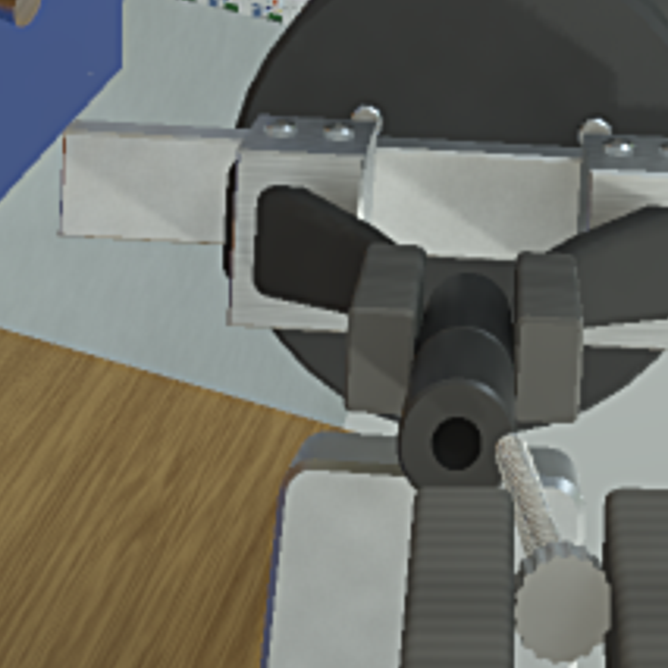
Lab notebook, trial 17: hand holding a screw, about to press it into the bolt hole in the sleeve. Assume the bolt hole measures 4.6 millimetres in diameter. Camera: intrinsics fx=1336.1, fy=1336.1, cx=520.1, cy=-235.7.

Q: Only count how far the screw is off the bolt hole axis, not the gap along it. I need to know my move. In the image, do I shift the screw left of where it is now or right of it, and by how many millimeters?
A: Left of it, 4.9 mm

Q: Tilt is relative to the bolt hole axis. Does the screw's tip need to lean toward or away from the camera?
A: It needs to lean away from the camera.

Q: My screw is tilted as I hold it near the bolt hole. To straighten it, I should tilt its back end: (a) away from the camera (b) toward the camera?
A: b

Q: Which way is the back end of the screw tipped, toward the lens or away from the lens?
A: Away from the lens

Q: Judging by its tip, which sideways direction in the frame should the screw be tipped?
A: Right

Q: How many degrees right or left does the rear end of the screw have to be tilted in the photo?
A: 7° left.
